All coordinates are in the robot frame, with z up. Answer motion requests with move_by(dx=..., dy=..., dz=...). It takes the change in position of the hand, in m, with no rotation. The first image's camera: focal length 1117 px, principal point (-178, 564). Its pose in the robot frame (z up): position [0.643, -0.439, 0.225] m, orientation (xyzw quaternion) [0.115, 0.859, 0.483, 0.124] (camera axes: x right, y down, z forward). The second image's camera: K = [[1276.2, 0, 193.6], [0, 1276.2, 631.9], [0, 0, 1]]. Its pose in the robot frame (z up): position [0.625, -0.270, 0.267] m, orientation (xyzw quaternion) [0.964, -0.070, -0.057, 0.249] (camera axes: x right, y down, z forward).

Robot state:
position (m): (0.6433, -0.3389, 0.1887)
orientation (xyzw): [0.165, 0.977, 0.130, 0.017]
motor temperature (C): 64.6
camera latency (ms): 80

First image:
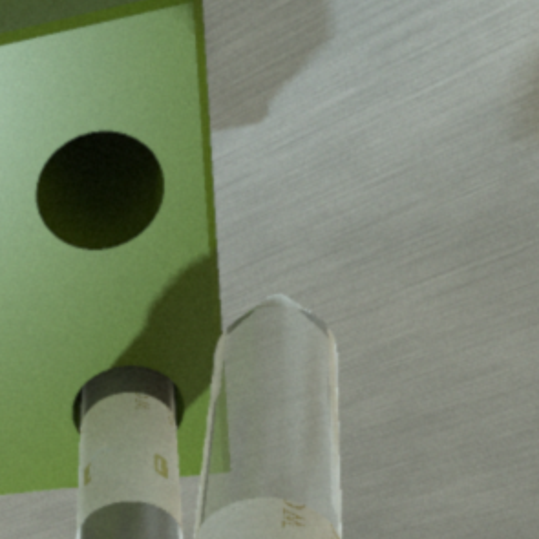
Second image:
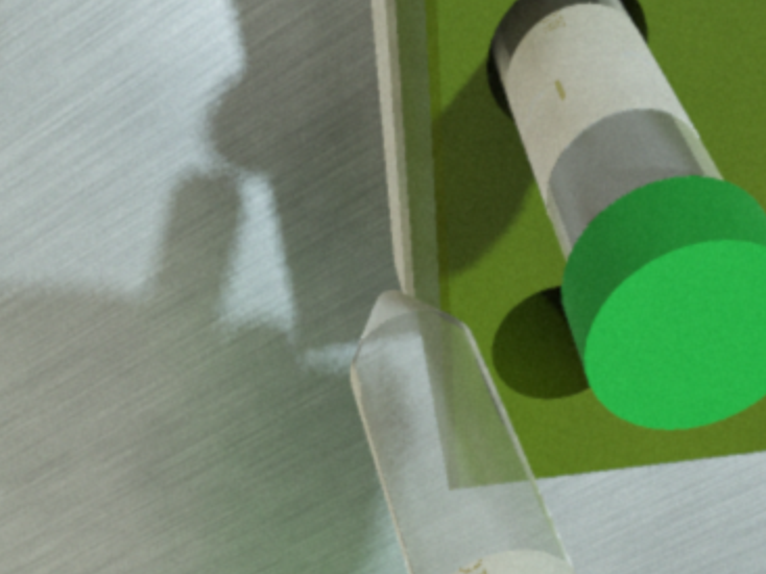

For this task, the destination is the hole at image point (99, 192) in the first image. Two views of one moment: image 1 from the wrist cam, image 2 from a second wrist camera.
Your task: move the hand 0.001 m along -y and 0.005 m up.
move_by(dx=0.0000, dy=-0.0010, dz=0.0050)
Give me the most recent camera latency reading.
80 ms
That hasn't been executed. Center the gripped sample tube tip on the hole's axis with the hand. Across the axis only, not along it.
move_by(dx=0.0222, dy=-0.0156, dz=-0.0045)
